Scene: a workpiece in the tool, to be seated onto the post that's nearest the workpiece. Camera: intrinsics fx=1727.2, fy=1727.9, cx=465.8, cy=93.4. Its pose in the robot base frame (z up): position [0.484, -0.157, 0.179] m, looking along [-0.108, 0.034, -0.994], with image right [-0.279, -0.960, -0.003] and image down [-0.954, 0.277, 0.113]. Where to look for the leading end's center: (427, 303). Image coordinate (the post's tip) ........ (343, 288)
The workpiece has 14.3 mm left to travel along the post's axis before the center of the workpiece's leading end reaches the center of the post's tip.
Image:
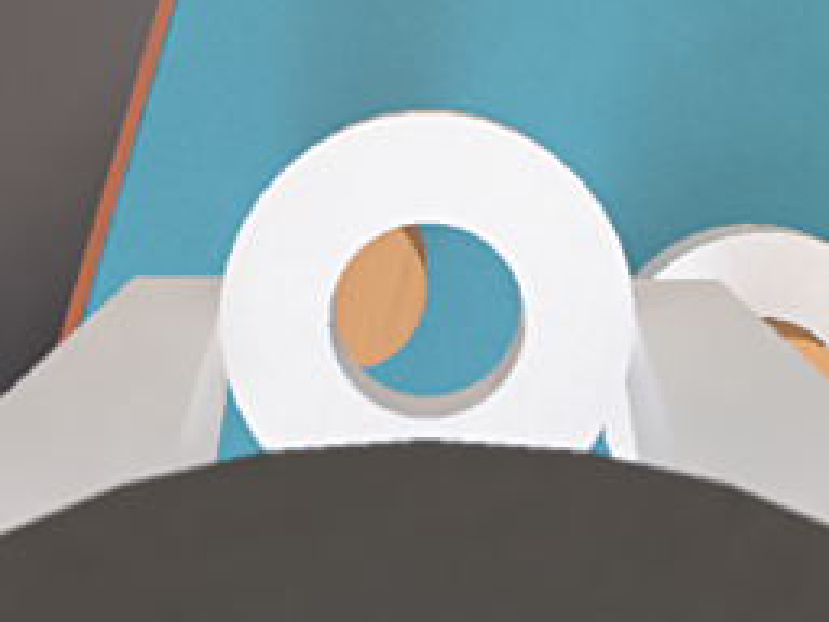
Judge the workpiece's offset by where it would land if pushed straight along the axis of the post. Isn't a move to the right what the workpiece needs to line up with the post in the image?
No
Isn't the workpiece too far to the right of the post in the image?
Yes
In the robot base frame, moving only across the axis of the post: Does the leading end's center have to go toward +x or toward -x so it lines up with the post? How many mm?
+x, 1.2 mm
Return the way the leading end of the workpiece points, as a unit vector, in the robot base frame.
[-0.07, 0.05, -1.00]
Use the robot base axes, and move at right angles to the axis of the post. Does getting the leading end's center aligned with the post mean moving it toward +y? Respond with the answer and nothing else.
yes
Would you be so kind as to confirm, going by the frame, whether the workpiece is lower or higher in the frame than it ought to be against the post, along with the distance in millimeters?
Higher, 0.8 mm
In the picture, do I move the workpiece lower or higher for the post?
Move it lower in the picture.
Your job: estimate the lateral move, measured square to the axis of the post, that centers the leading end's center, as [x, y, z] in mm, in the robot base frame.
[1.2, 7.2, 0.2]
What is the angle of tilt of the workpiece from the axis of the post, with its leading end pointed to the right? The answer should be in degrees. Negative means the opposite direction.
0
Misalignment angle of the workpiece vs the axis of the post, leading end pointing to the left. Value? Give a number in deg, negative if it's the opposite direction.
0
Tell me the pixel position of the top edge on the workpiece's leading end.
(427, 109)
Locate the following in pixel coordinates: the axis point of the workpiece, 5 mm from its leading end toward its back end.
(427, 313)
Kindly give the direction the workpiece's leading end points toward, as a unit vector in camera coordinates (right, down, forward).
[-0.02, -0.03, 1.00]
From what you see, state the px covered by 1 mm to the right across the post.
11.5
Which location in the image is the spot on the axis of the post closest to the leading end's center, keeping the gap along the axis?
(334, 314)
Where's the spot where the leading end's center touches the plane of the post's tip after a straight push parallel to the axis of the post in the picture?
(427, 278)
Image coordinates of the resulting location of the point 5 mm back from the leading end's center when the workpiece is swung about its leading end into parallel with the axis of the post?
(427, 313)
